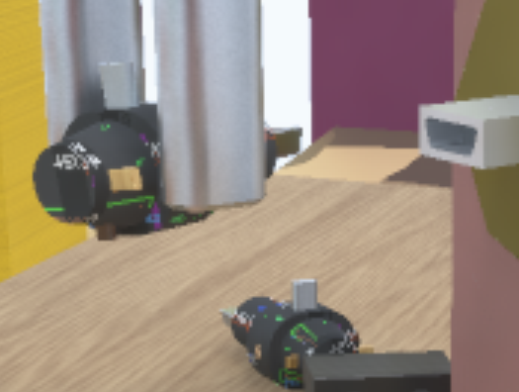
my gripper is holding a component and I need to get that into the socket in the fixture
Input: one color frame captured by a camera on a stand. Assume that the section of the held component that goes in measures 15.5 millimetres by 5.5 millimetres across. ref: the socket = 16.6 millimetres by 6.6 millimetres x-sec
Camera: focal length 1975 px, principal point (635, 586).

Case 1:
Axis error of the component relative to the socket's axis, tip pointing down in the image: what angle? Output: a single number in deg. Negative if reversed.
-3
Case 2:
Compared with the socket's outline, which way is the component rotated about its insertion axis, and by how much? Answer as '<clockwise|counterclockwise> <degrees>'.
counterclockwise 10
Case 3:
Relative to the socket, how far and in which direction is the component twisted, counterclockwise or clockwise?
It's twisted 10° counterclockwise.
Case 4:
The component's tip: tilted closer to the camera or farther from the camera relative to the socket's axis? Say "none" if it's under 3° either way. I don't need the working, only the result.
farther
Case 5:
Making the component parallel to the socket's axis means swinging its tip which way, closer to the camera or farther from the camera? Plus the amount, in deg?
closer, 10°
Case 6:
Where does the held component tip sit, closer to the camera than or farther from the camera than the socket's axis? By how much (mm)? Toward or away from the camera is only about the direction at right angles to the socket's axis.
0 mm
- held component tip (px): (276, 141)
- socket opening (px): (450, 137)
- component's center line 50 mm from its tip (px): (93, 178)
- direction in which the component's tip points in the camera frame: [0.52, -0.31, 0.79]
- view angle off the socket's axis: 48°
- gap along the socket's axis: 47 mm
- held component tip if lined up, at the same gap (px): (278, 160)
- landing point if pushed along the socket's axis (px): (449, 119)
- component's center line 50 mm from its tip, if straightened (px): (59, 168)
